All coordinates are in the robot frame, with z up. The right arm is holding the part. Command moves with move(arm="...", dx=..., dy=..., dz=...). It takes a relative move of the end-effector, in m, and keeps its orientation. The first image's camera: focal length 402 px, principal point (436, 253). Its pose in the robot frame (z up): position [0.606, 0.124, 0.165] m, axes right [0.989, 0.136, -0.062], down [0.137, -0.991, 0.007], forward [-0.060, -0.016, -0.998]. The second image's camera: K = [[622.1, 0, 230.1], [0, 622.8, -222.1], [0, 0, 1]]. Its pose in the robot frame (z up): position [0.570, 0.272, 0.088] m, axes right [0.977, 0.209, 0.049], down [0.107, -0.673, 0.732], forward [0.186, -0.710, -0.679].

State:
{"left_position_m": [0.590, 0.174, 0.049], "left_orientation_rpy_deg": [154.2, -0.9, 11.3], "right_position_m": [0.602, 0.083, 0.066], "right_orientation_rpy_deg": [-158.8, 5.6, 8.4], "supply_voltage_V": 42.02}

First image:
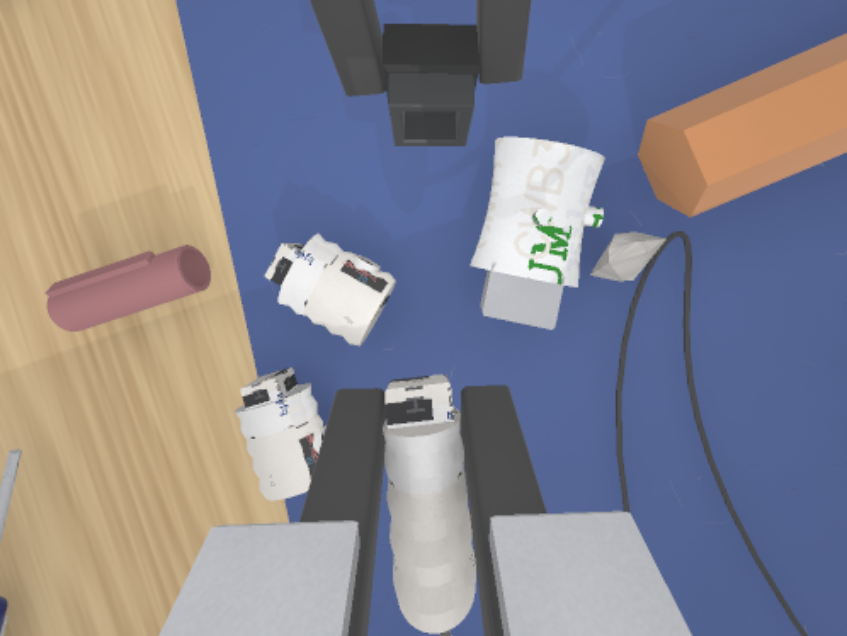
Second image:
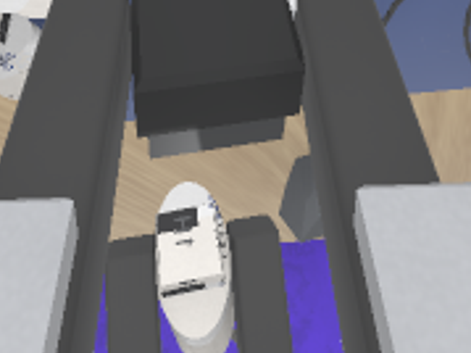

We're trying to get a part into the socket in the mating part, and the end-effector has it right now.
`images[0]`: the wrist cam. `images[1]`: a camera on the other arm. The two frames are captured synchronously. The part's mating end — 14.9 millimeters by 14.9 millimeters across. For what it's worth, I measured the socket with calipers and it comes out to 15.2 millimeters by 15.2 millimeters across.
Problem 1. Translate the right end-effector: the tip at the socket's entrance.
move(arm="right", dx=-0.007, dy=0.065, dz=-0.015)
